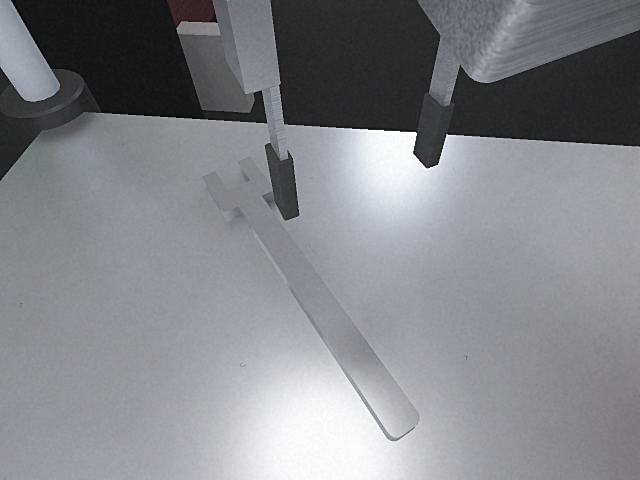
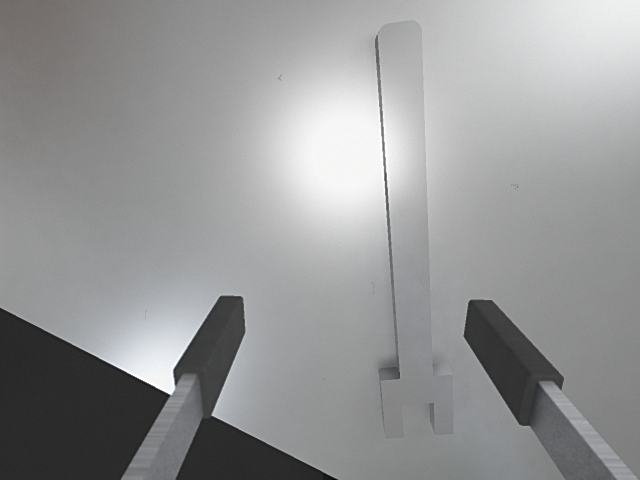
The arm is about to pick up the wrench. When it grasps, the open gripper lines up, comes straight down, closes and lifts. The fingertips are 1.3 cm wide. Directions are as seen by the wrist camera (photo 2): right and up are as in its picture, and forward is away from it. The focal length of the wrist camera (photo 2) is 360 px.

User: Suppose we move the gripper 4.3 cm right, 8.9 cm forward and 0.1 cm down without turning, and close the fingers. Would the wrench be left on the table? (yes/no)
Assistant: yes
